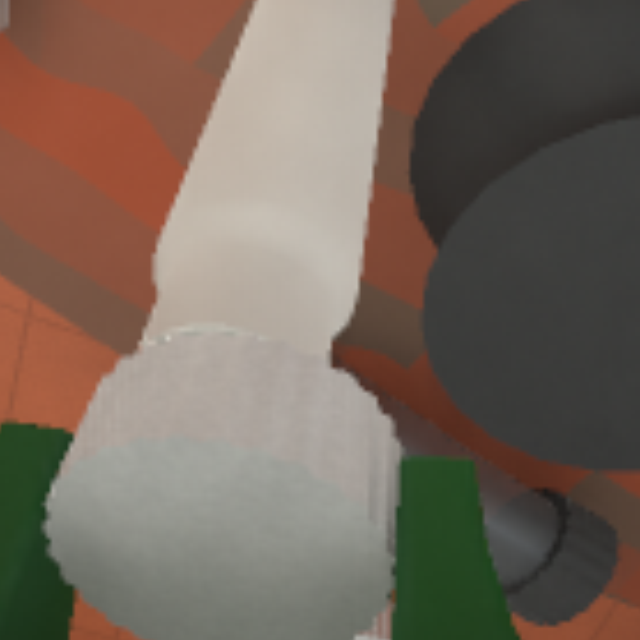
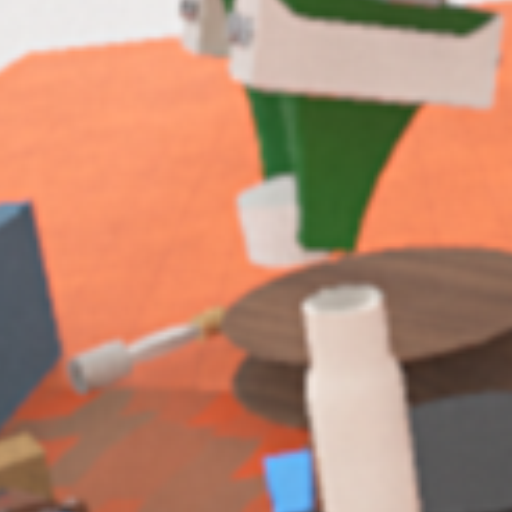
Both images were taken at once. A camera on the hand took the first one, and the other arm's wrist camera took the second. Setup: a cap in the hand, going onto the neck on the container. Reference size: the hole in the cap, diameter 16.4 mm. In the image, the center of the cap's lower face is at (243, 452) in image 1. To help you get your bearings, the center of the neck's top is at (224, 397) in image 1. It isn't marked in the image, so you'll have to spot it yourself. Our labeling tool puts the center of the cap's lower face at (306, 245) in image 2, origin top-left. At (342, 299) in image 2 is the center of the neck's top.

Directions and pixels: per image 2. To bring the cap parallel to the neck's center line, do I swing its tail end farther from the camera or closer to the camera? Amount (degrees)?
Farther, 1 degree
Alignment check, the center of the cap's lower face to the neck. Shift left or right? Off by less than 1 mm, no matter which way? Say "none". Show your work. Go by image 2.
Leading end at (306, 245), neck at (342, 299)
Gap along the axis ≈ 11.2 mm
Pushed straight on, it lands at (314, 300)
Its miss has a component of 28.6 px left
Scale that way ≈ 5.18 px/mm
Offset = 28.6 / 5.18 = 5.5 mm
Answer: Right
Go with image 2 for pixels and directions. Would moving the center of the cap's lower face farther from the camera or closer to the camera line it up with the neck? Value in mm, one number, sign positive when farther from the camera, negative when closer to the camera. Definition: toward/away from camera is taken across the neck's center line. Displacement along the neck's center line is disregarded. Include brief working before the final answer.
Image 2: leading end at (306, 245), neck at (342, 299)
Image 1: leading end at (243, 452), neck at (224, 397)
Let g be the gap along the axis, d the offset away from image 2's camera, and s the offset to the right in image 2
s ≈ -5.5 mm
In image 2 it looks 11.3 mm out along the axis: 0.95 g + 0.32 d = 11.3
In image 1 it looks 2.2 mm across the axis (right is positive): 1.0 d + 0.02 s = 2.2
Solving: g = 11.1 mm, d = 2.3 mm
Answer: -2.3
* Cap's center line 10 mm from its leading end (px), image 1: (220, 546)
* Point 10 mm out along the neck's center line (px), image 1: (202, 481)
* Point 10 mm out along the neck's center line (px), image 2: (336, 250)
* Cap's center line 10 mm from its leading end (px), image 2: (295, 196)
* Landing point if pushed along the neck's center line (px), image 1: (264, 356)
